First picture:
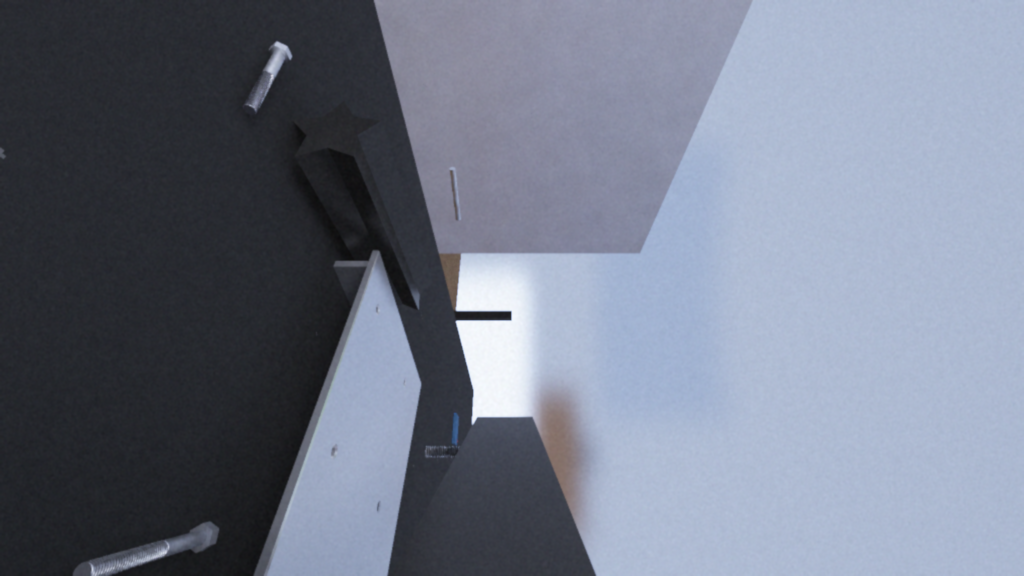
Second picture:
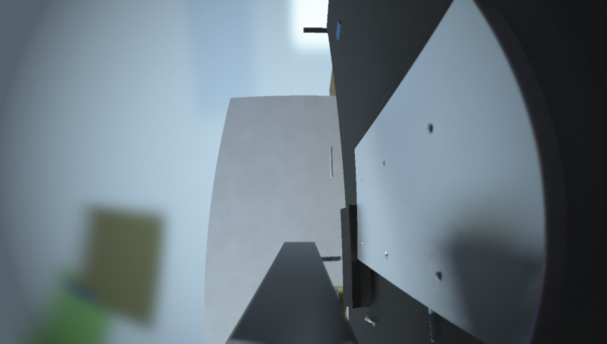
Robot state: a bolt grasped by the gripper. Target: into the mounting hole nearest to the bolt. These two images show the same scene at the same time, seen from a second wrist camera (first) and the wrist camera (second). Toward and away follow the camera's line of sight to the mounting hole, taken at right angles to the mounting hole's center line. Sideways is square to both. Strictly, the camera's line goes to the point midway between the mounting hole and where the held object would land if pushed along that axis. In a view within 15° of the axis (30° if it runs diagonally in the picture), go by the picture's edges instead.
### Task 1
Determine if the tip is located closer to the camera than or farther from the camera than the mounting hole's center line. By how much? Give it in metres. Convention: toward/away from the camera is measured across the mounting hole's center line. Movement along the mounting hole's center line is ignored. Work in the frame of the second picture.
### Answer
0.0001 m closer
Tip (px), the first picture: [426, 451]
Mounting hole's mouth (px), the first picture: [334, 451]
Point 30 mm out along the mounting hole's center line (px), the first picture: [441, 451]
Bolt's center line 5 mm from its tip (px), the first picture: [444, 451]
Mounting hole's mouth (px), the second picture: [386, 255]
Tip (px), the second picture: [340, 258]
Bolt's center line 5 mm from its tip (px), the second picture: [331, 258]
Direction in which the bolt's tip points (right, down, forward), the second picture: [1.00, 0.00, 0.00]
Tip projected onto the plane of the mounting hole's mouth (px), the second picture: [386, 255]
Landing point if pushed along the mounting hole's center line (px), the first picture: [334, 451]
